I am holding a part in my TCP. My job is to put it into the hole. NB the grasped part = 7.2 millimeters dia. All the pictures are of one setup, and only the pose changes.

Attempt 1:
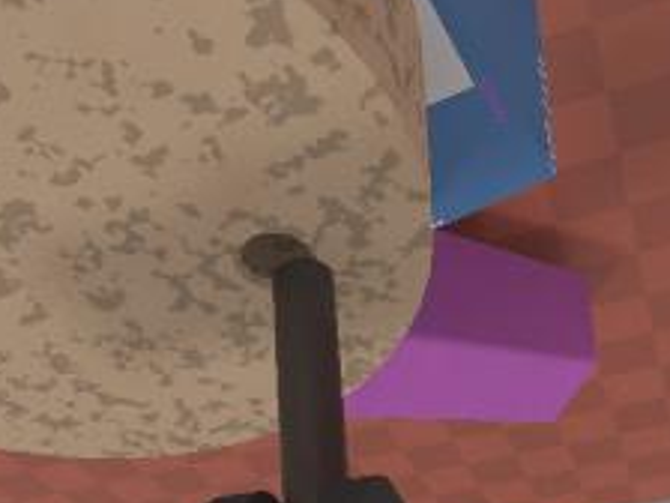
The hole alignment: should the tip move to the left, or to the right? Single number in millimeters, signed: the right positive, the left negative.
-3.1
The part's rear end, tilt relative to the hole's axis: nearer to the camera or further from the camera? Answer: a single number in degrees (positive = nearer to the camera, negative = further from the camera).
+1
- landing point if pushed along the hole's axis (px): (302, 271)

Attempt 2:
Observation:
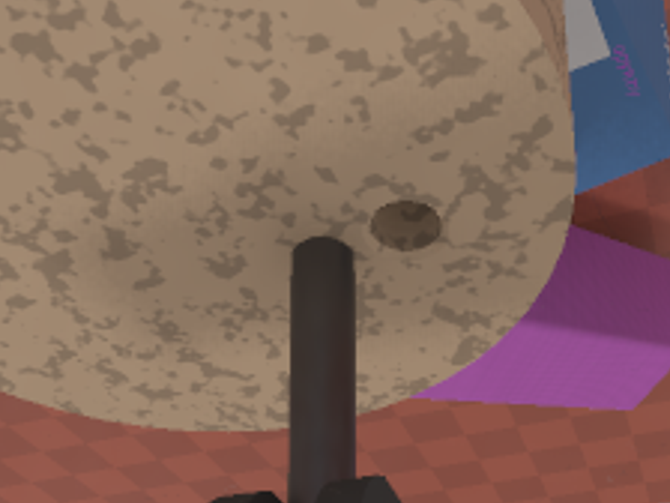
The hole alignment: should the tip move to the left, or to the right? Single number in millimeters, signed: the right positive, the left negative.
+9.2
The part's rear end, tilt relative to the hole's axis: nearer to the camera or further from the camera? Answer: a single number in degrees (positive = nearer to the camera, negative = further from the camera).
-5
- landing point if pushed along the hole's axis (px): (323, 247)

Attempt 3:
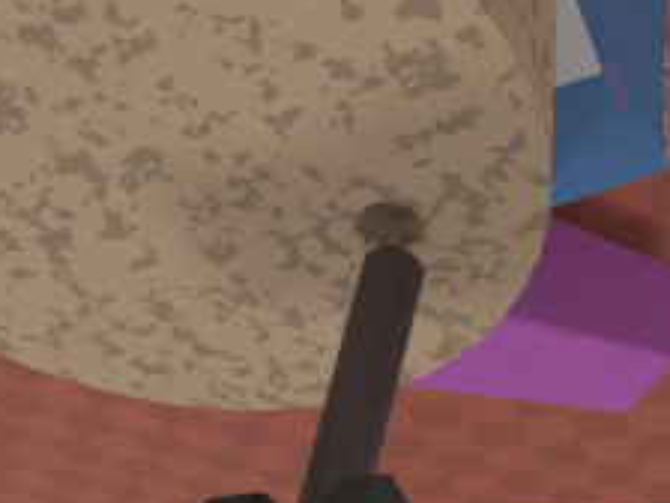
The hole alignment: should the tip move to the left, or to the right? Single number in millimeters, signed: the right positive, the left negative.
-1.1
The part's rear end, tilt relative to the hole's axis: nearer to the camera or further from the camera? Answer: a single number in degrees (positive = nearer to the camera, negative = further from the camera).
-2
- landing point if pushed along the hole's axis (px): (398, 228)
